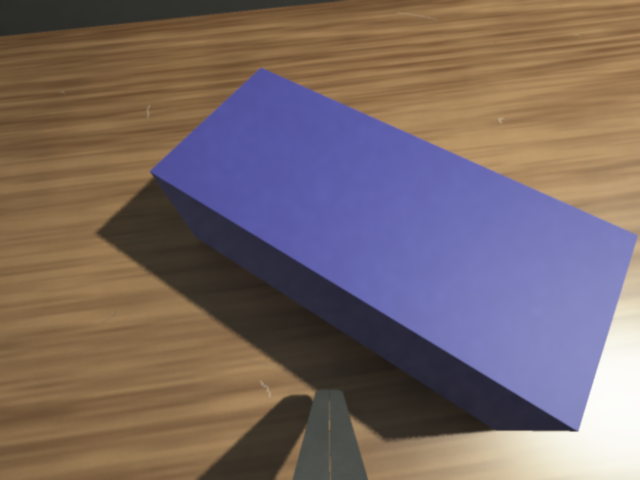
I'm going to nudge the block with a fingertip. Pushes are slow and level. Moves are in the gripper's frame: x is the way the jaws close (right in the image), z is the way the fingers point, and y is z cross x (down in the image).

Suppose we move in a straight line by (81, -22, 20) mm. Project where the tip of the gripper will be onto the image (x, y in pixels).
(539, 308)

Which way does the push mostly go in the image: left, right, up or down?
right

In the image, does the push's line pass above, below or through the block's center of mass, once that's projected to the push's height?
Below it

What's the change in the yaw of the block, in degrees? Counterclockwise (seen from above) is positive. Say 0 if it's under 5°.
27

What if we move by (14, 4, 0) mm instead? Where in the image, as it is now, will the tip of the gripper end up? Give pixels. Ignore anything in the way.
(369, 406)

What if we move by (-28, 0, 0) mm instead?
(250, 395)

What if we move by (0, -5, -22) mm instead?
(329, 430)

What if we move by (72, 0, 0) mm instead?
(537, 393)
